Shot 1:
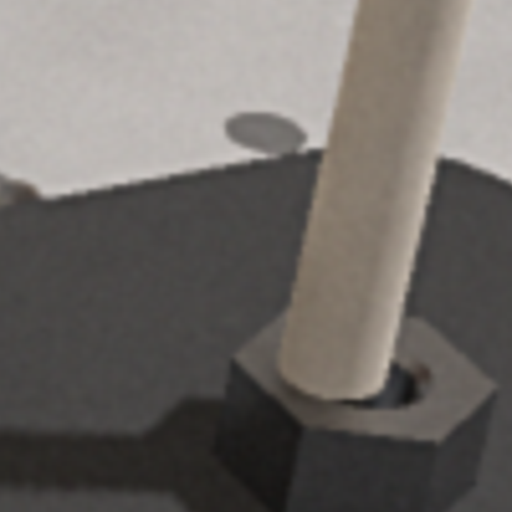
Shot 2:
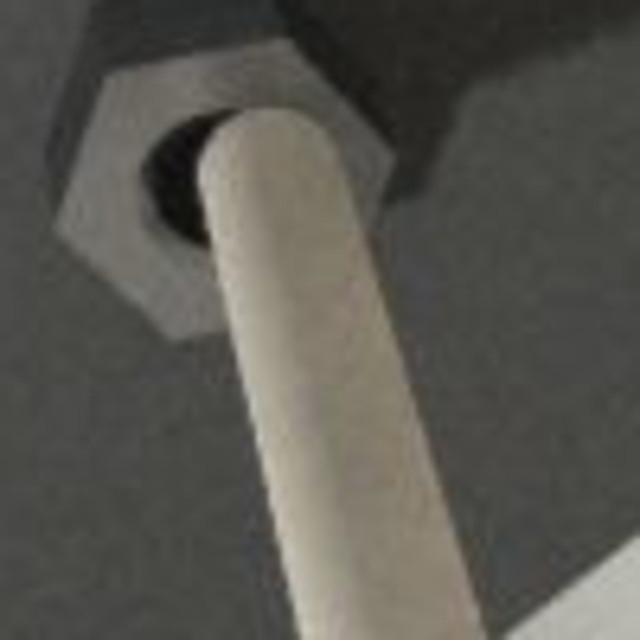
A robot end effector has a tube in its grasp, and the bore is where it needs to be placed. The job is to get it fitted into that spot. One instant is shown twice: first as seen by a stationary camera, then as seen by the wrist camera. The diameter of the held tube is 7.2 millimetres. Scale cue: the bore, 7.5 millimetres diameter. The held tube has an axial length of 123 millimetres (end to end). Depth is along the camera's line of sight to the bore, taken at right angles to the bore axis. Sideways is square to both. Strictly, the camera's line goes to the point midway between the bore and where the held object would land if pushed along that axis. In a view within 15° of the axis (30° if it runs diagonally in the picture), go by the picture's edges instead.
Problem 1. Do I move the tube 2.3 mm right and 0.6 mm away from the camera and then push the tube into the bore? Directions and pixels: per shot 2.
No. That move goes the wrong way. Swing the tube's back end 2 degrees away from the camera, pivoting on its tip. Shift the tube 2.3 mm left and 0.6 mm away from the camera. Then slide it straight in.
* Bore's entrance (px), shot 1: (364, 371)
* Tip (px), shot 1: (331, 369)
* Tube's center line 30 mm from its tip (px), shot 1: (413, 11)
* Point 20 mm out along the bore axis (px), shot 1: (419, 130)
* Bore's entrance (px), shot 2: (227, 192)
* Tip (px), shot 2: (269, 174)
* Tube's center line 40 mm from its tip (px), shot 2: (380, 590)
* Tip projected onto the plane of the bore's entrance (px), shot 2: (269, 171)
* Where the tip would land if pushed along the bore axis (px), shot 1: (330, 373)
